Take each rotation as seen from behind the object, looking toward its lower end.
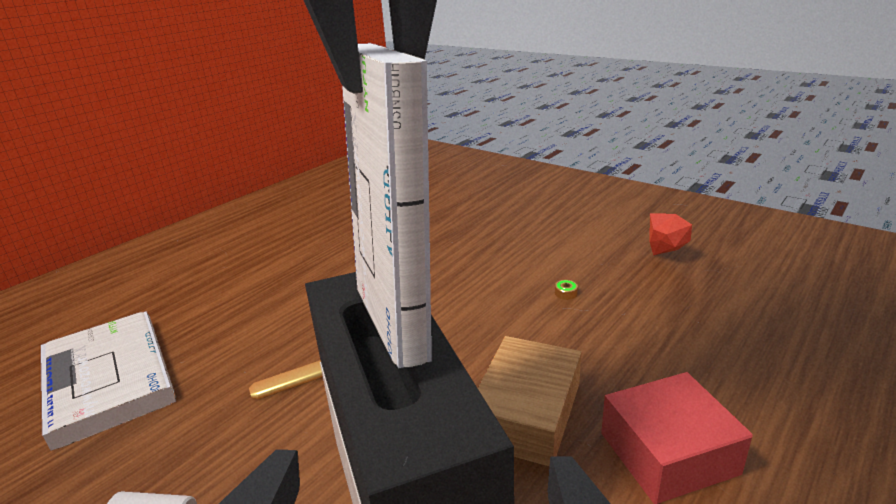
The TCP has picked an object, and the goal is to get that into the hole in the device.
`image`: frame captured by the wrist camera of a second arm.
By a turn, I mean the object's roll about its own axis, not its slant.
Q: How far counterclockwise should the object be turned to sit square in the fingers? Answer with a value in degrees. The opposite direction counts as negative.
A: 0
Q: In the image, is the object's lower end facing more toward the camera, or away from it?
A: away
